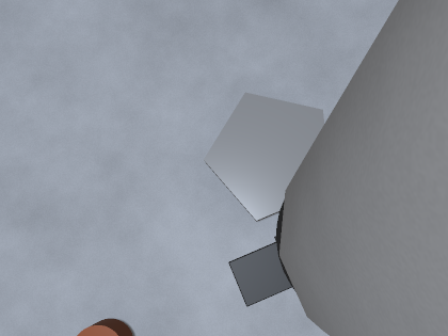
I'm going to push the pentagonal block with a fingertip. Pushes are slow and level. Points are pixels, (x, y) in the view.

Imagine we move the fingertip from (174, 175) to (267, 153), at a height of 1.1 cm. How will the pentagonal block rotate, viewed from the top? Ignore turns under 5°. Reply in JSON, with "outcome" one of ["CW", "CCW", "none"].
{"outcome": "CW"}
